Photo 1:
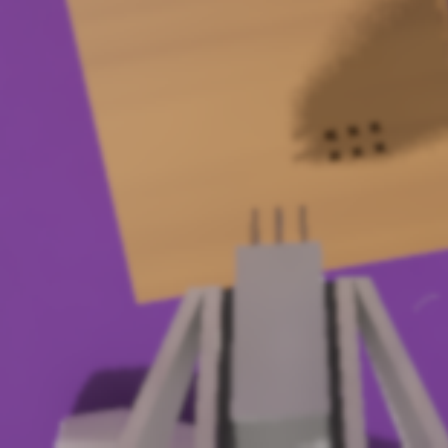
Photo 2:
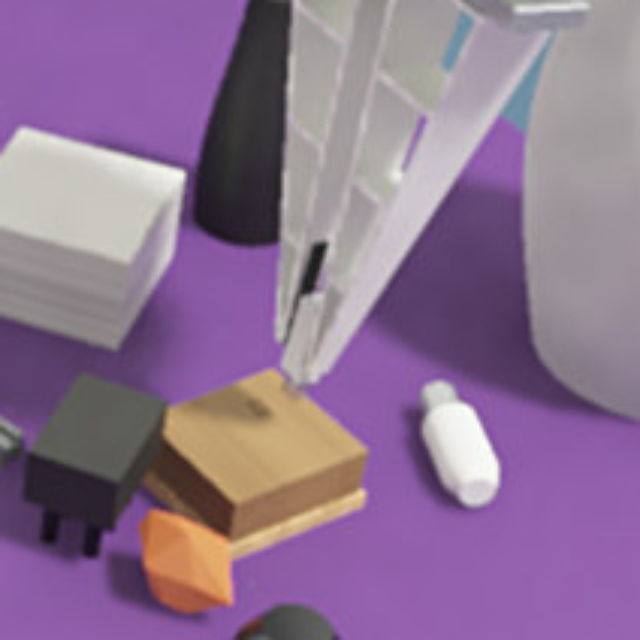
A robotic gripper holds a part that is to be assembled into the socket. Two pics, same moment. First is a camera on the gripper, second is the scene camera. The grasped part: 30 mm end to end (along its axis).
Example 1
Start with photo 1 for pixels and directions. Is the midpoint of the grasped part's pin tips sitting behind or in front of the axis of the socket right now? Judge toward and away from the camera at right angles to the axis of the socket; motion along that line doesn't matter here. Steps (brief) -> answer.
Photo 1: tip at (279, 220), socket at (355, 142)
Photo 2: tip at (291, 396), socket at (259, 408)
Let g be the gap along the axis, d the offset away from photo 1's camera, and s the offset to the right in photo 1
s ≈ -8.2 mm
In photo 1 it looks 7.4 mm out along the axis: 0.48 g + 0.88 d + 0.04 s = 7.4
In photo 2 it looks 4.6 mm out along the axis: 0.79 g + 0.35 d + 0.5 s = 4.6
Solving: g = 9.4 mm, d = 3.7 mm
Answer: behind
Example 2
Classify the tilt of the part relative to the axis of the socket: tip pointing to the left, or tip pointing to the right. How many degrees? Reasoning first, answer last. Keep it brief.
Tip at (279, 220)
20 mm back along its center line: (281, 361)
If it were straight, that would be at (274, 338)
The difference has a component of 6.3 px to the right
At about 10.65 px/mm, that's 6.3 / 10.65 = 0.6 mm
Its rear end leans asin(0.6 / 20) = 2° that way, so its tip points to the left
Answer: left, 2 degrees
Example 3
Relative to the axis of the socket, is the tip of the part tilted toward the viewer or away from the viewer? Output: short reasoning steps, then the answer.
If it were straight, the part would be seen about 31° from end-on
It's seen about 38° from end-on
Its rear end leans 38 - 31 = 7° away from the viewer, so its tip points toward the viewer
Answer: toward
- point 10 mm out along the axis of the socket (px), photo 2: (265, 379)
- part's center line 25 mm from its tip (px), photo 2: (315, 318)
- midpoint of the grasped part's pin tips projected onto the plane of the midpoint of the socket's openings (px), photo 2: (286, 424)
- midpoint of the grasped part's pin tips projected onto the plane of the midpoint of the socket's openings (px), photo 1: (281, 173)
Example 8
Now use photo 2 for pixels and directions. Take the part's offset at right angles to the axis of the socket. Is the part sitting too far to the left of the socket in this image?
No
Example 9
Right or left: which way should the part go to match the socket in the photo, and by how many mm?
Left, 7.8 mm
